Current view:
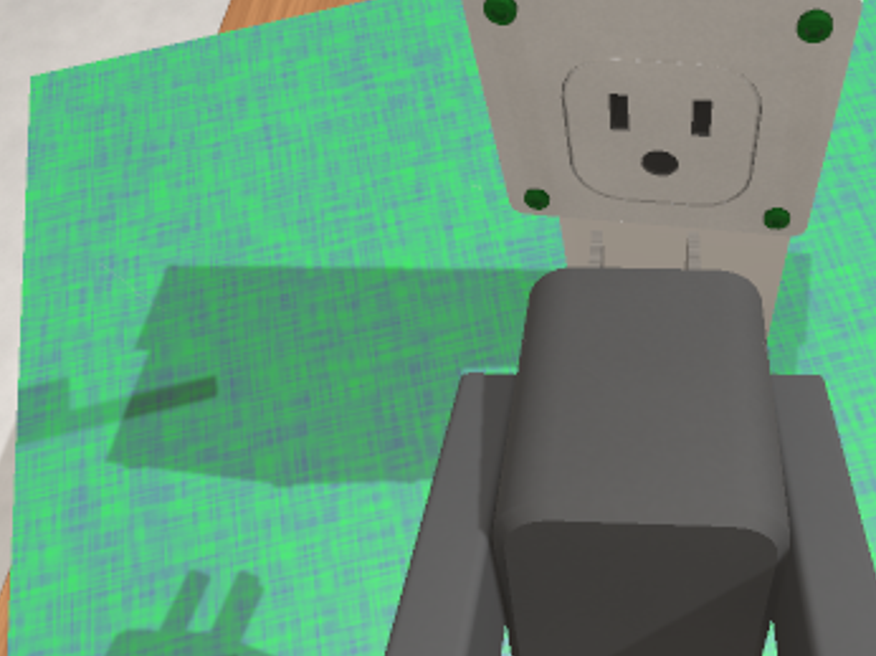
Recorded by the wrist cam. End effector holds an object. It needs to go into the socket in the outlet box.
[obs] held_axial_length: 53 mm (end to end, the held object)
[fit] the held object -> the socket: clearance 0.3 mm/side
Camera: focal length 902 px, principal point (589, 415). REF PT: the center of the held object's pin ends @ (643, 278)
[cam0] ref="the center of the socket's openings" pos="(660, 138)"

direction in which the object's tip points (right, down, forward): [0.05, -0.73, 0.68]
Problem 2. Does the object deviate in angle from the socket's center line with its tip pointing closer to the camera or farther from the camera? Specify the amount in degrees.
20° farther
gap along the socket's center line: 29.7 mm
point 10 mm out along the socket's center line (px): (652, 189)
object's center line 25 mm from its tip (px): (641, 408)
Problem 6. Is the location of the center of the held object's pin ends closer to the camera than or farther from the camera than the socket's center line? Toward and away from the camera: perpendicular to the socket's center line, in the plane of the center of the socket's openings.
closer
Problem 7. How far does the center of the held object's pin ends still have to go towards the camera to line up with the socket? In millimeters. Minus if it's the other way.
-5.5
